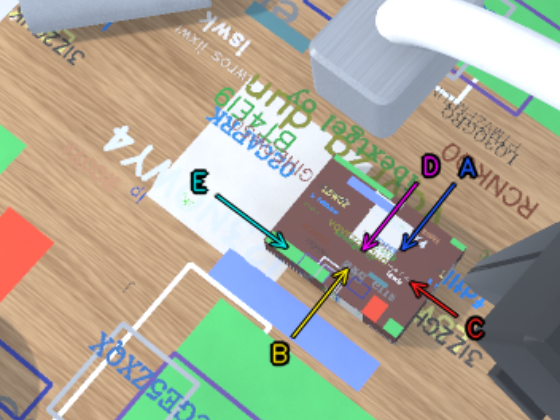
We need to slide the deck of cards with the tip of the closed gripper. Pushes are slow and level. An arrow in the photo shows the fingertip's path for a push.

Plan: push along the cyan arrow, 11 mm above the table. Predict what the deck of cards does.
It slides, and turns counterclockwise by about 10° (seen from above).
